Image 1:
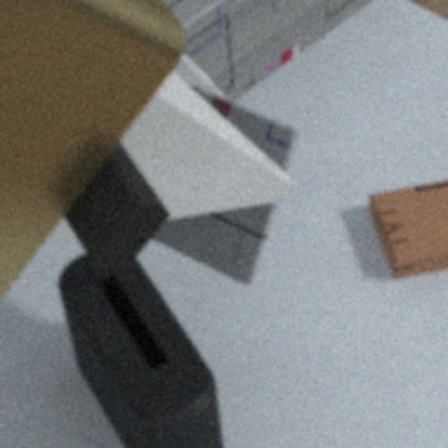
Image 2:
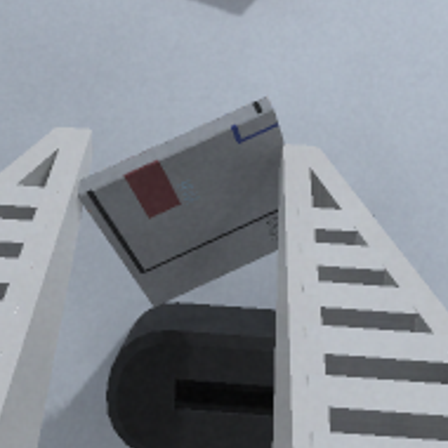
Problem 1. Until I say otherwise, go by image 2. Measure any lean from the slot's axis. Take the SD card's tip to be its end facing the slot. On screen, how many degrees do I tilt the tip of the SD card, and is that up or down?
31°, up

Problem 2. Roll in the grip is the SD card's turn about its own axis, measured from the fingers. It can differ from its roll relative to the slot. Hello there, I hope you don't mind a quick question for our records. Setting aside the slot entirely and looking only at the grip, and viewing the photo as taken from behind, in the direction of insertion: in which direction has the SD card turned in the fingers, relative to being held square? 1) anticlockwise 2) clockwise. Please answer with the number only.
1

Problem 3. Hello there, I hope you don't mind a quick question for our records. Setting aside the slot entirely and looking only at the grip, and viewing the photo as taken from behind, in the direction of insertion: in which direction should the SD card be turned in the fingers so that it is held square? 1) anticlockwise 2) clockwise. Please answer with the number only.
2

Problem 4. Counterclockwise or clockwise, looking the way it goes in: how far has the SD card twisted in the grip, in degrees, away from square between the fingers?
counterclockwise, 25 degrees

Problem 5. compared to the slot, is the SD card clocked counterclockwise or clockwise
counterclockwise

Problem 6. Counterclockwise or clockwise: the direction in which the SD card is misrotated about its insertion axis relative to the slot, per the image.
counterclockwise

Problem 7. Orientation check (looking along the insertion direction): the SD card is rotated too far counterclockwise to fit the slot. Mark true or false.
True

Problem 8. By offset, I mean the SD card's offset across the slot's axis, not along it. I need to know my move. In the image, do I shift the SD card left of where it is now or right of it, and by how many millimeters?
Right of it, 5.1 mm

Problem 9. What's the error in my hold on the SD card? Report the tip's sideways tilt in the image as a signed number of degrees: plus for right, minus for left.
12°

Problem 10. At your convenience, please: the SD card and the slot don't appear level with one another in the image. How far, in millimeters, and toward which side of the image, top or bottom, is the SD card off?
Toward the top, 18.7 mm

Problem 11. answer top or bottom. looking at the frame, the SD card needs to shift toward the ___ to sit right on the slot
bottom

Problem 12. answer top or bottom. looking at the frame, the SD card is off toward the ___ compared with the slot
top
